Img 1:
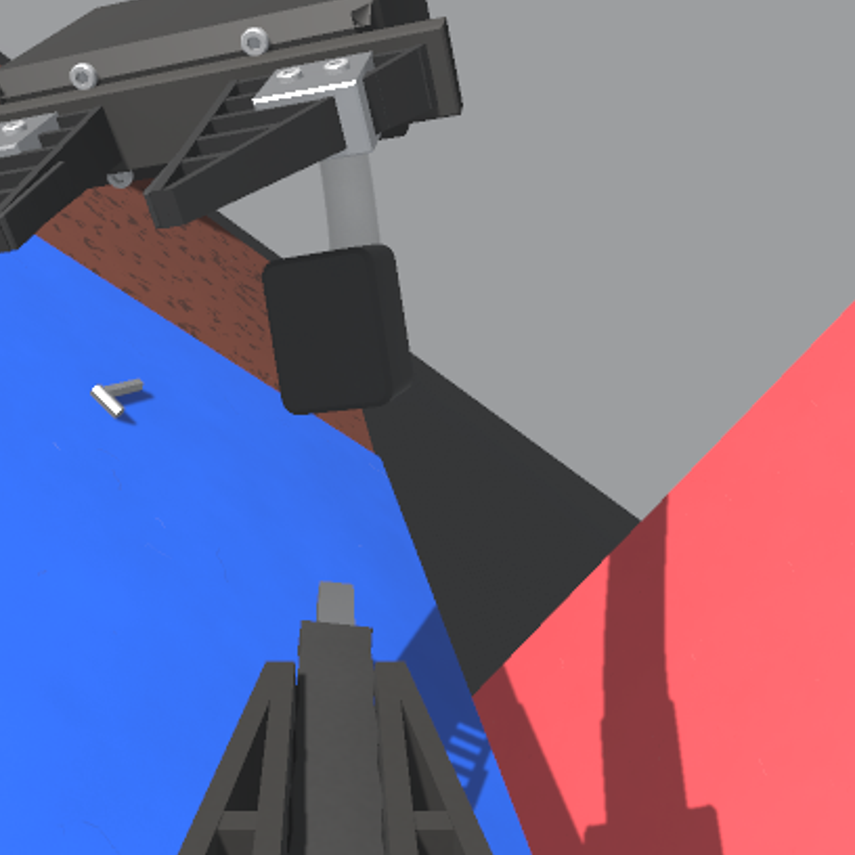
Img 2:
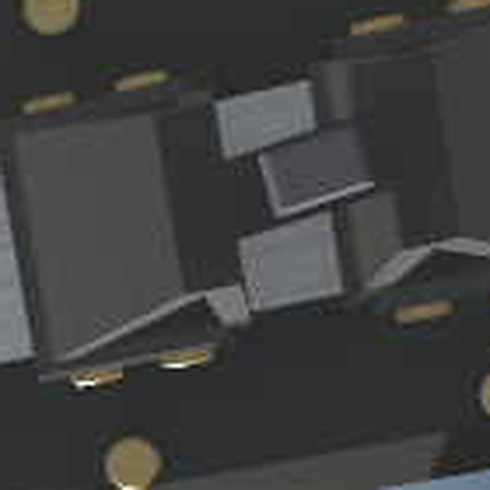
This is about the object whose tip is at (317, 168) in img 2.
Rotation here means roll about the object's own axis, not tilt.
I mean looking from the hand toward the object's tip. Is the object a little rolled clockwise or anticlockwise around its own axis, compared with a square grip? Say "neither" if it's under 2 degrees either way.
clockwise

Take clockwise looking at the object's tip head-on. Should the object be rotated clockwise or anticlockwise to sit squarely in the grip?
clockwise

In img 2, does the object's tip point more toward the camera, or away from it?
toward

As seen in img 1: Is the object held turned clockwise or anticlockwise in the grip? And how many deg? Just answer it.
clockwise, 6.8 degrees
